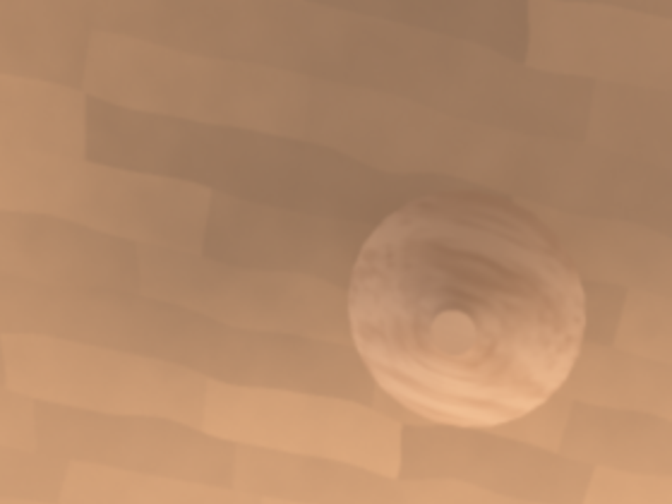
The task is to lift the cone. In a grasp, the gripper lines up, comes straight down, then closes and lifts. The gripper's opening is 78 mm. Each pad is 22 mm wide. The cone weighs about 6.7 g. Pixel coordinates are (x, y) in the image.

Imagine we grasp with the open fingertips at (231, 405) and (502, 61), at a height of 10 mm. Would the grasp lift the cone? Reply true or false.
false
